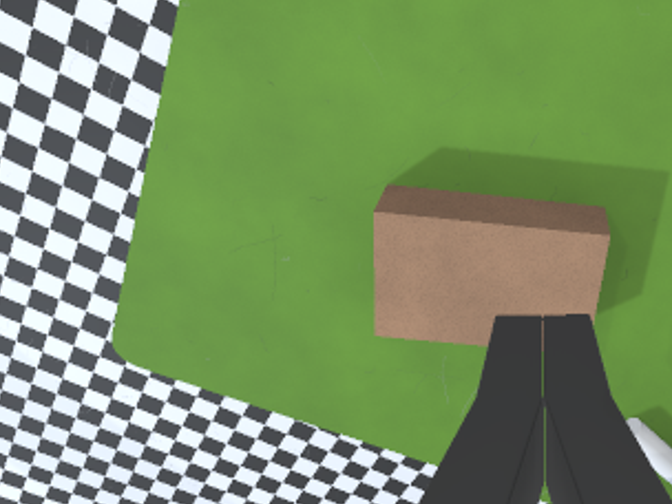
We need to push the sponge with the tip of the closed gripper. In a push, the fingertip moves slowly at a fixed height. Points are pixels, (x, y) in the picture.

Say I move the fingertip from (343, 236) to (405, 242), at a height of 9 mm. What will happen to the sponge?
It slides along with almost no turn.
